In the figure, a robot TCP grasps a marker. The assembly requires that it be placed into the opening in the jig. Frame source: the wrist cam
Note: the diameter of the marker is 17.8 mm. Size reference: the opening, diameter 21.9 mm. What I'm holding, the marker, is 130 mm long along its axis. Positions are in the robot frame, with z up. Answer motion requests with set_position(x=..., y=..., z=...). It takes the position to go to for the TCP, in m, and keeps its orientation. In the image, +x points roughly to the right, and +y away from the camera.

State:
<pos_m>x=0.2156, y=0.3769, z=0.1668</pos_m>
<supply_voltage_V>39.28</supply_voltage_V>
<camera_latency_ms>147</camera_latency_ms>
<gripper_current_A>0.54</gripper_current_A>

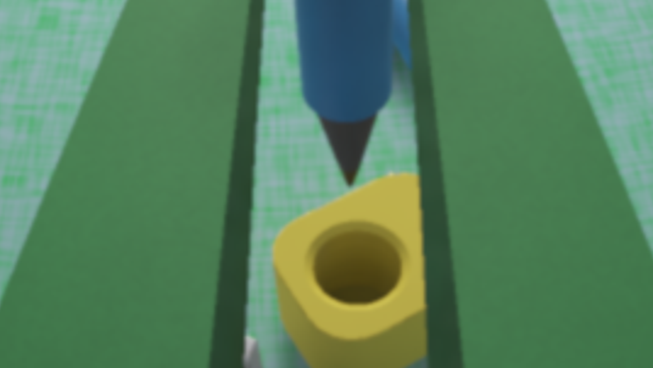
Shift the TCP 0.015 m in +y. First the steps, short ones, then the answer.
Now at x=0.2156, y=0.3769, z=0.1668
Move by x=0.0000, y=0.0150, z=0.0000
x: 0.2156 + 0.0000 = 0.2156
y: 0.3769 + 0.0150 = 0.3919
z: 0.1668 + 0.0000 = 0.1668
So: set_position(x=0.2156, y=0.3919, z=0.1668)
